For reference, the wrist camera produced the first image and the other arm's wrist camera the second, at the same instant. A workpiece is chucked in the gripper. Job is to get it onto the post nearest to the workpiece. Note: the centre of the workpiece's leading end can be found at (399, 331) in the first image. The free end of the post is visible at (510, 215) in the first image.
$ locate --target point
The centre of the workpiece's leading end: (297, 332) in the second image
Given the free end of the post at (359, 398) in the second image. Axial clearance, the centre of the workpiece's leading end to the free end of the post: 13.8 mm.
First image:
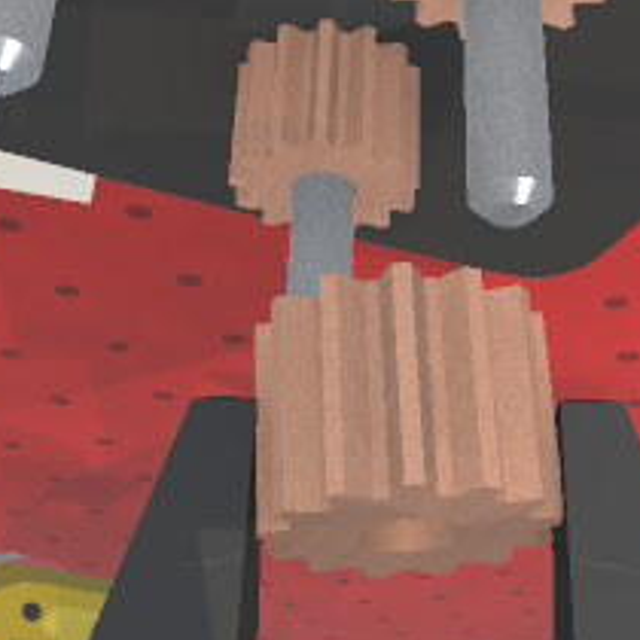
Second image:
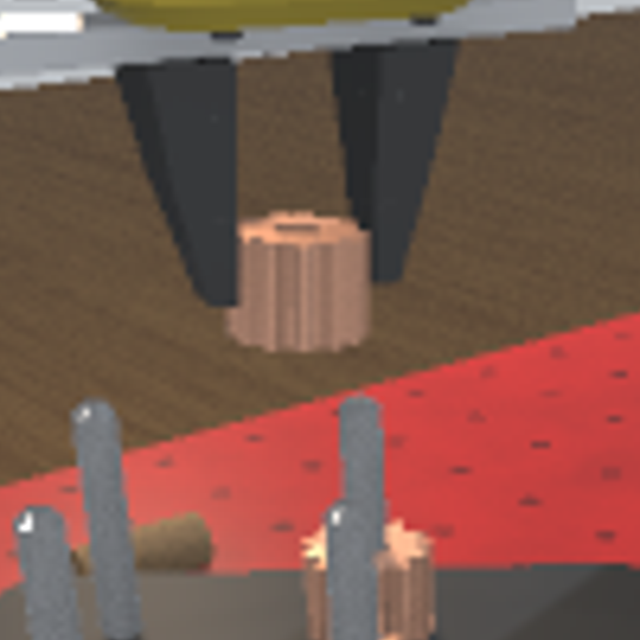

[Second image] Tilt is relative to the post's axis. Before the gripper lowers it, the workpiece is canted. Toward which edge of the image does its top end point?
Right
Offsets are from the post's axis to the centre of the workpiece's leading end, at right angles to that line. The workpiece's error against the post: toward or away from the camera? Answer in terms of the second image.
Toward
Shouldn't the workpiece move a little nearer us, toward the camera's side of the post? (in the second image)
No
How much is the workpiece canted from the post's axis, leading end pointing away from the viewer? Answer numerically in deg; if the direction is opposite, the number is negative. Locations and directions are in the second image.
-1
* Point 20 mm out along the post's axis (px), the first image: (517, 407)
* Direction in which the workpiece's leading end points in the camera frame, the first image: [-0.05, -0.80, 0.60]
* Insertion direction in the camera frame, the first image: [0.01, -0.80, 0.60]
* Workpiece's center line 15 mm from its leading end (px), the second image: (296, 251)
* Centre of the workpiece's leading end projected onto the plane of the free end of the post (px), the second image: (302, 403)
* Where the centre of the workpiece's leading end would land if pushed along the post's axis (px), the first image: (400, 199)
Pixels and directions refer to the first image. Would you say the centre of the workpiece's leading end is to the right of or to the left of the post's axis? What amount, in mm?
Left, 10 mm
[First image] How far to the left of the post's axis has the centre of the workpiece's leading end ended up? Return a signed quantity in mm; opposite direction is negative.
+10
